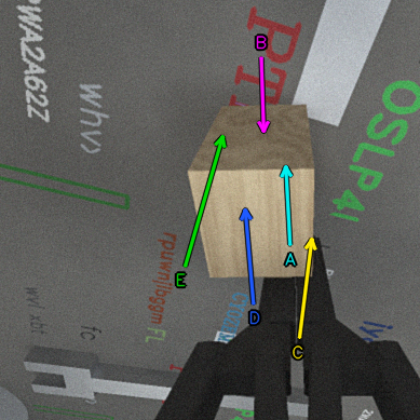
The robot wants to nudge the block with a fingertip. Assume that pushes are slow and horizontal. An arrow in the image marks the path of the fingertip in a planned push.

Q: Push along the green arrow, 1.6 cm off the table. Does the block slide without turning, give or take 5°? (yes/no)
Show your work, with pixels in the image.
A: The push goes from [185, 265] to [222, 137].
In the image, it goes mostly up.
The center of mass is at [262, 182]. Projected to the push's height, it's at [263, 173].
The push's line passes left of the center of mass.
Pushing up, left of the center of mass, turns it clockwise.
Answer: no
